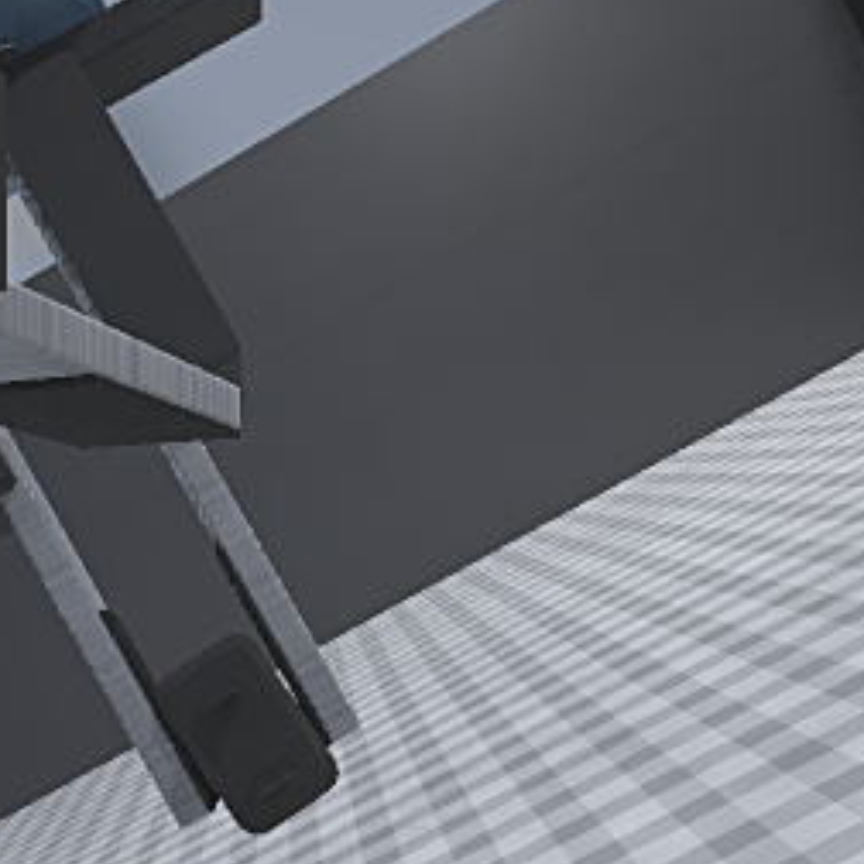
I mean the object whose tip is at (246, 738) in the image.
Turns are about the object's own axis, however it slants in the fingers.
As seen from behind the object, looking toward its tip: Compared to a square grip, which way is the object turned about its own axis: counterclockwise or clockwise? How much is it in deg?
clockwise, 5 degrees
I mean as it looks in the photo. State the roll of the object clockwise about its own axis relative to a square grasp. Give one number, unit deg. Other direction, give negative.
-5
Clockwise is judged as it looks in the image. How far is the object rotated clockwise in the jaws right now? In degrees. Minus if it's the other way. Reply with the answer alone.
-5
